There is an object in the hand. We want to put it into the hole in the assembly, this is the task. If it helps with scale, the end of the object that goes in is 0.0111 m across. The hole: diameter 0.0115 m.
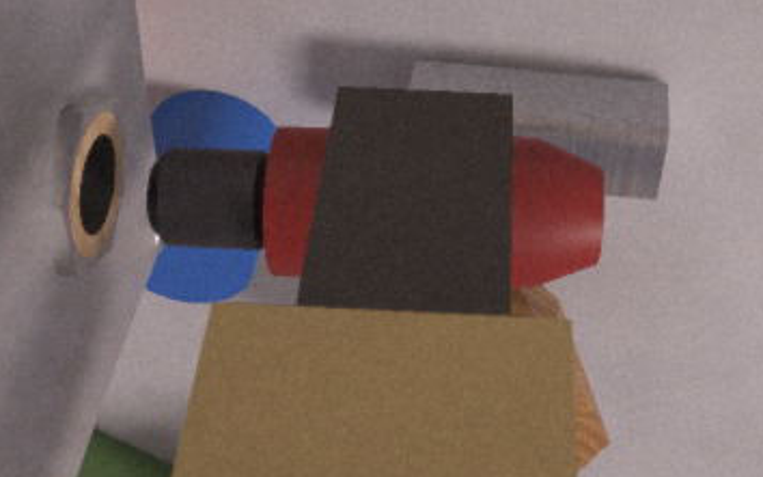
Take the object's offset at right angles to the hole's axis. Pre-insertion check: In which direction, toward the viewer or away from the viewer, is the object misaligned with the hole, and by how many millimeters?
Away from the viewer, 2.3 mm
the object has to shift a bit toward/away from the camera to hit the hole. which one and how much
toward, 2.3 mm
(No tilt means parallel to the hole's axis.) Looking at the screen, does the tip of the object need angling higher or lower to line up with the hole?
Higher
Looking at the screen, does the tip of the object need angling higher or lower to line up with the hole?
Higher
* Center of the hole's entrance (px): [97, 184]
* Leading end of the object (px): [156, 196]
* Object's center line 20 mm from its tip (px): [330, 203]
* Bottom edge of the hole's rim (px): [91, 236]
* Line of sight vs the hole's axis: 70.1°
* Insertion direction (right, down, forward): [-0.99, -0.13, -0.04]
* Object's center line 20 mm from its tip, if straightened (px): [328, 219]
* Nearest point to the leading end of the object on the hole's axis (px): [150, 192]
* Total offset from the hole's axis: 2.3 mm
